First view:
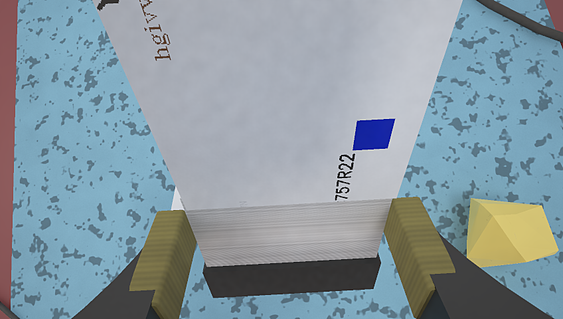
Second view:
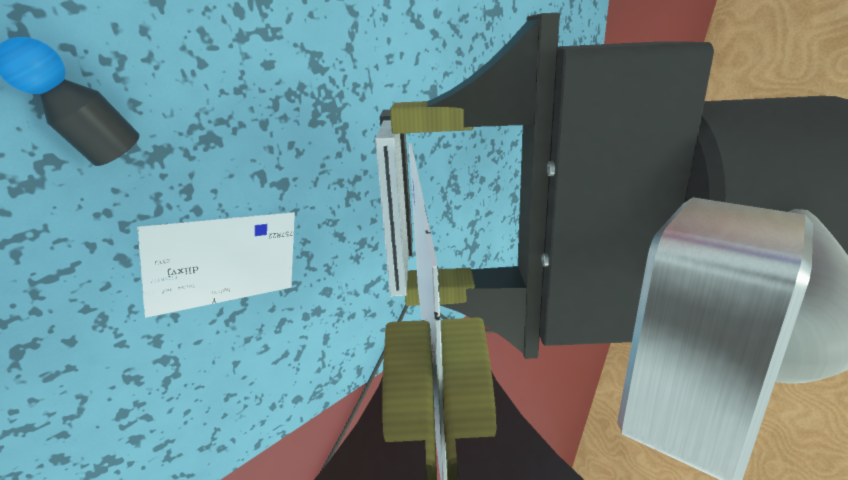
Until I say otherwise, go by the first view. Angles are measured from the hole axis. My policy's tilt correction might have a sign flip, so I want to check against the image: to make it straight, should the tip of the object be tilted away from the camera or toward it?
The tip should be tilted toward the camera.

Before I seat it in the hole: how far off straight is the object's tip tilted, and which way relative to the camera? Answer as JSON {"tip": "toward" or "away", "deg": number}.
{"tip": "away", "deg": 3.7}

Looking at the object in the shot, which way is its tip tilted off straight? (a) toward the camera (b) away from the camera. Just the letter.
b

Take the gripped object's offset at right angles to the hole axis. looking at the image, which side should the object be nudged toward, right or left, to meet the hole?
left

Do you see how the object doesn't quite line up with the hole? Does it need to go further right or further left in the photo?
It needs to go further left.

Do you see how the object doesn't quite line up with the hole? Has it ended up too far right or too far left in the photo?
It's ended up too far right.

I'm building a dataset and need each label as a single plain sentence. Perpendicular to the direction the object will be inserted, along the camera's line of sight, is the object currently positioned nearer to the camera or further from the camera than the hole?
It is positioned nearer to the camera.

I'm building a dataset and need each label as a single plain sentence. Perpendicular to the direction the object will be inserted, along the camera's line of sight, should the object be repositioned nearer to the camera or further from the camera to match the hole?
It should be repositioned further from the camera.
